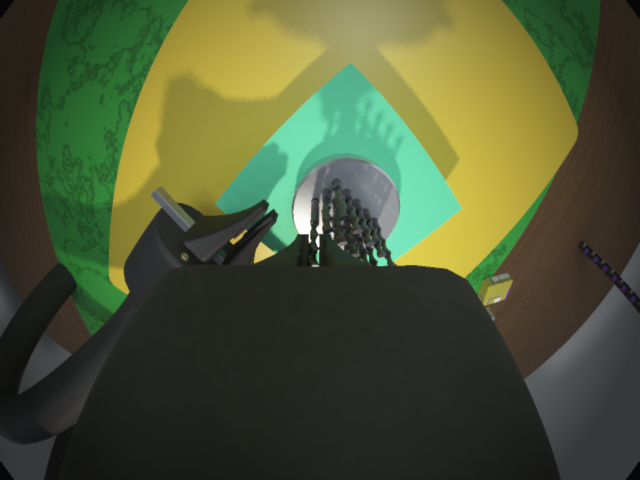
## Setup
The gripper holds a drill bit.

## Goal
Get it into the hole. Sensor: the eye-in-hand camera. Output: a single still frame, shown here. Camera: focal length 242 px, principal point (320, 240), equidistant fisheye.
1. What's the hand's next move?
It's lined up and straight, so slide it straight in.
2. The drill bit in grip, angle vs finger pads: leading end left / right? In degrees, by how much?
0 degrees
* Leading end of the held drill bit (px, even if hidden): (315, 202)
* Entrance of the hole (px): (315, 202)
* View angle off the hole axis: 22 degrees
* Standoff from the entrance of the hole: 1.4 mm
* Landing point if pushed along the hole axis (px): (315, 202)
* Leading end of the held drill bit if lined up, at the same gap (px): (315, 202)
